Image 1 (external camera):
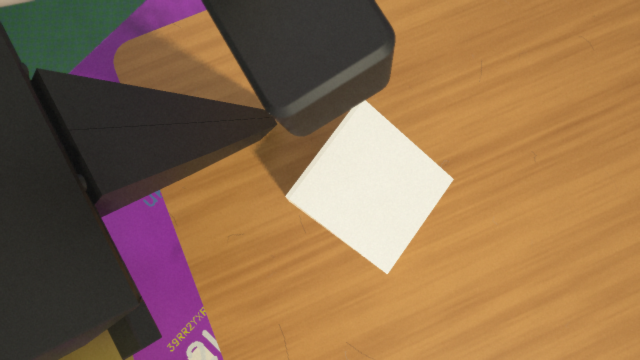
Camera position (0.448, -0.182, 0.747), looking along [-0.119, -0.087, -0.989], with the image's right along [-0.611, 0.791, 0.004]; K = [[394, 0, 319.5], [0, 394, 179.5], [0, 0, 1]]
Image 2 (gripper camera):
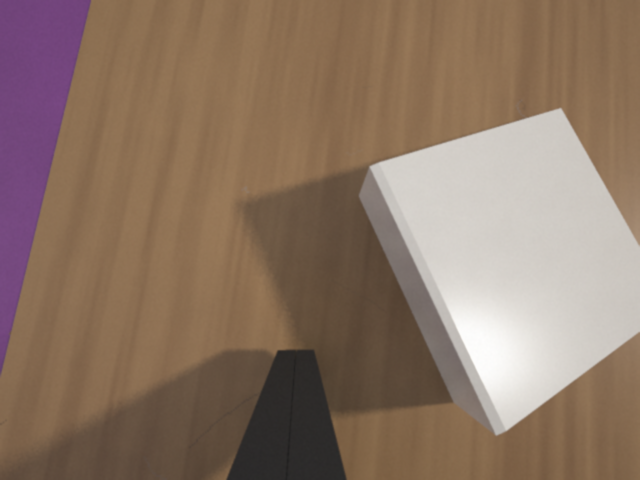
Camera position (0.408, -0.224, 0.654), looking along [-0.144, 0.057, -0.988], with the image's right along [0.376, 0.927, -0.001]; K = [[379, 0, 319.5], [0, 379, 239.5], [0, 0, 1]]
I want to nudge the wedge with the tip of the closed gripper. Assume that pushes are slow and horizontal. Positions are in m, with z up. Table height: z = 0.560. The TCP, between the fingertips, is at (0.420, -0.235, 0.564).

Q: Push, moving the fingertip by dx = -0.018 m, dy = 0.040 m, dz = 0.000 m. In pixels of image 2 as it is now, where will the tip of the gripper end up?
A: (425, 230)

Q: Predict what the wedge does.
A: It slides, and turns clockwise by about 15° (seen from above).

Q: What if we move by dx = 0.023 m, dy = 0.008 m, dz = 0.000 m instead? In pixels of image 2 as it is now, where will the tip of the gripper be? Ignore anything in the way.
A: (369, 453)
